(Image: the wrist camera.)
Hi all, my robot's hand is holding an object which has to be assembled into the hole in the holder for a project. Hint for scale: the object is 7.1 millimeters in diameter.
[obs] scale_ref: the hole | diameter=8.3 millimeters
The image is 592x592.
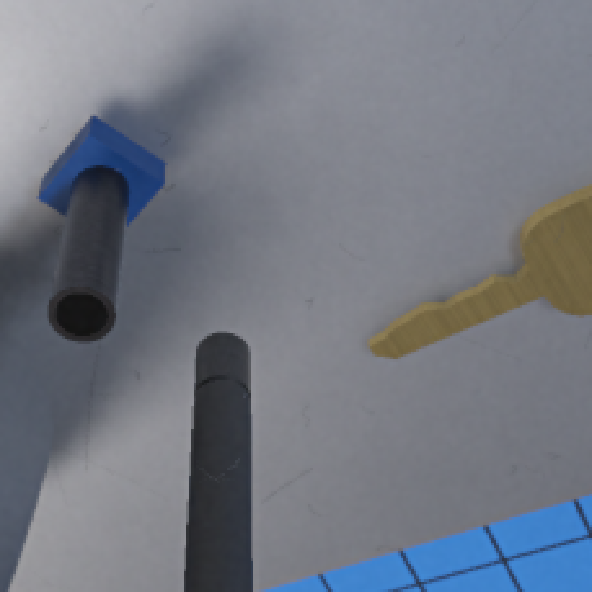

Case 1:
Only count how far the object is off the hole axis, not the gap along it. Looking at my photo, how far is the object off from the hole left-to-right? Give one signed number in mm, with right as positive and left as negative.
+20.5 mm
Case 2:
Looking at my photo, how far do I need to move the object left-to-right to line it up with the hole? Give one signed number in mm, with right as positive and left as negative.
-20.5 mm
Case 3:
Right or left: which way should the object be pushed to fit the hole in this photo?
It should be pushed to the left.
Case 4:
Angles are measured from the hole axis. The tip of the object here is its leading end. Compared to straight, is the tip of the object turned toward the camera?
No
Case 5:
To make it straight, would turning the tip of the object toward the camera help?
Yes
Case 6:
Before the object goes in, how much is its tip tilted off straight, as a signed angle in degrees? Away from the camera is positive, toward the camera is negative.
+2°
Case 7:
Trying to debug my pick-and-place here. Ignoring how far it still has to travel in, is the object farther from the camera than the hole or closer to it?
Closer
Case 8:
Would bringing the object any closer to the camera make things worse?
Yes
